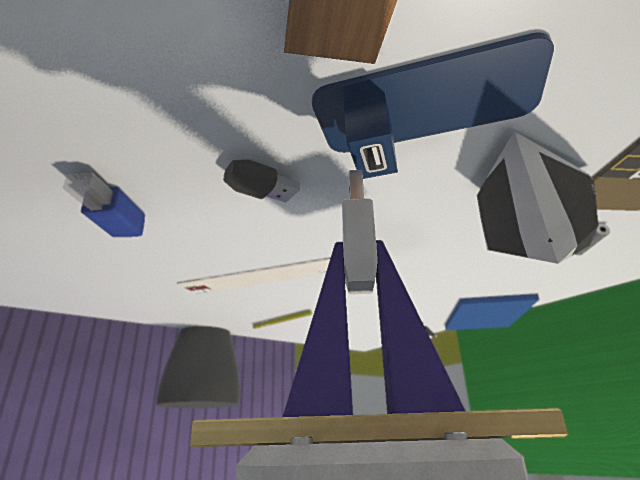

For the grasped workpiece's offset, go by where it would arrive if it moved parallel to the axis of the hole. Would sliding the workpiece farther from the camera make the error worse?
Yes
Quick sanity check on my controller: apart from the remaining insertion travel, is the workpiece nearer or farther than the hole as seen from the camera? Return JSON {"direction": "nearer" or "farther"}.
{"direction": "farther"}
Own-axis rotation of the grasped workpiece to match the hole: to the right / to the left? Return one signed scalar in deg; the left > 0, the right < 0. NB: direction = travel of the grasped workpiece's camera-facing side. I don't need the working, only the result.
14
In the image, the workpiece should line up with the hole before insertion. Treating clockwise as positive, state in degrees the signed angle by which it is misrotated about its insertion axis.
+14°
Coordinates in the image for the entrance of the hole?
(373, 158)
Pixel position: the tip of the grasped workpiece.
(355, 179)
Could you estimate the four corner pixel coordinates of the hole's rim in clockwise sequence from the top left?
(362, 148), (378, 145), (384, 168), (369, 170)
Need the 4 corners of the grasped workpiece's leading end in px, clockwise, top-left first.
(348, 169), (362, 169), (360, 188), (348, 189)
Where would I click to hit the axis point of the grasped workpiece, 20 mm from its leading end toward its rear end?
(357, 231)
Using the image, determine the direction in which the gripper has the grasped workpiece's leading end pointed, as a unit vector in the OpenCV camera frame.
[-0.01, -0.90, 0.43]
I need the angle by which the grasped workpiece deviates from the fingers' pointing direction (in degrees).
1
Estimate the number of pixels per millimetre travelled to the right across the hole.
3.0
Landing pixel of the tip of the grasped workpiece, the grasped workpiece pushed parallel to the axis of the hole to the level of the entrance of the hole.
(354, 169)
